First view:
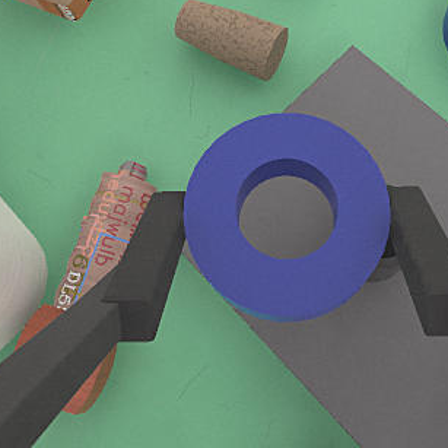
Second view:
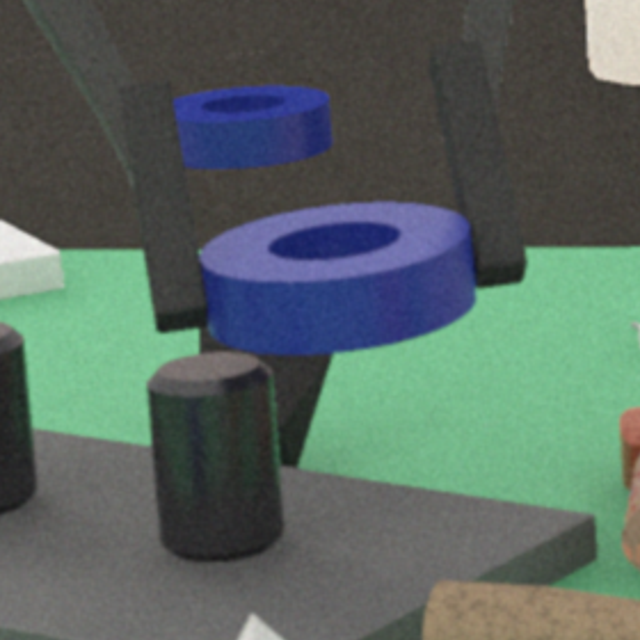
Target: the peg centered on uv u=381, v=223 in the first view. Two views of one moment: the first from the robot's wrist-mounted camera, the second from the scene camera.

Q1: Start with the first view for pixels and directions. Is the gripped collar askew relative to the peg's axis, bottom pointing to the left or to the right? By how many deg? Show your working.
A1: Bottom at (286, 221)
10 mm back along its center line: (286, 209)
If it were straight, that would be at (284, 211)
The difference has a component of 2.0 px to the right
At about 4.66 px/mm, that's 2.0 / 4.66 = 0.4 mm
Its tail end leans asin(0.4 / 10) = 2° that way, so its bottom points to the left
So: 2 degrees left
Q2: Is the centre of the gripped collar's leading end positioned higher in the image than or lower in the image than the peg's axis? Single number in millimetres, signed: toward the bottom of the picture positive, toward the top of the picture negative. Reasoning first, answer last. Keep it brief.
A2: Bottom at (286, 221), peg at (381, 223)
Gap along the axis ≈ 6.3 mm
Pushed straight on, it lands at (287, 226)
Its miss has a component of 2.9 px toward the bottom of the picture
Scale that way ≈ 4.21 px/mm
Offset = 2.9 / 4.21 = 0.7 mm
So: 0.7
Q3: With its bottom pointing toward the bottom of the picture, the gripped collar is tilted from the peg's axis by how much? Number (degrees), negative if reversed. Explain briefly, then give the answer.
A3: Bottom at (286, 221)
10 mm back along its center line: (286, 209)
If it were straight, that would be at (284, 211)
The difference has a component of 1.5 px toward the top of the picture
At about 4.63 px/mm, that's 1.5 / 4.63 = 0.3 mm
Its tail end leans asin(0.3 / 10) = 2° that way, so its bottom points toward the bottom of the picture
So: 2
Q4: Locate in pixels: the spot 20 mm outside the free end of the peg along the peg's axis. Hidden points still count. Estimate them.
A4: (392, 202)
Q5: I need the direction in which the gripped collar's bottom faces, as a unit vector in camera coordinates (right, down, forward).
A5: [0.01, 0.43, 0.90]
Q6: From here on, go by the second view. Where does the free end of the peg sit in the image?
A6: (208, 366)
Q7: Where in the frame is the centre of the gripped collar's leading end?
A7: (342, 312)
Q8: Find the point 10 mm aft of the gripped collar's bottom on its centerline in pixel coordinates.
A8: (336, 253)
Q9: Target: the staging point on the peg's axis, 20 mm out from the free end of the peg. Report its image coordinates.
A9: (198, 245)
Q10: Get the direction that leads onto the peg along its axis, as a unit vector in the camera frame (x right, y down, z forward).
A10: [0.06, 0.98, 0.19]
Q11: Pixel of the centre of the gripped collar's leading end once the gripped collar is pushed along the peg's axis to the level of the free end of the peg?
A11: (345, 350)
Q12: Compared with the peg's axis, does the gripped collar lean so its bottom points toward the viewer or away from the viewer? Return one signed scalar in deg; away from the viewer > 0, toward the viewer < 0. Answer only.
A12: 2
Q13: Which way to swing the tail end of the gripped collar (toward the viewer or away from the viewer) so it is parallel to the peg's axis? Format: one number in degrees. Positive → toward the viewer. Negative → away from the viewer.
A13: -2
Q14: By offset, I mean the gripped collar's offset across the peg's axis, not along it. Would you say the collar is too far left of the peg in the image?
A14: No
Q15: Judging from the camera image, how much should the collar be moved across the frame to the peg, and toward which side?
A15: 22.3 mm toward the left
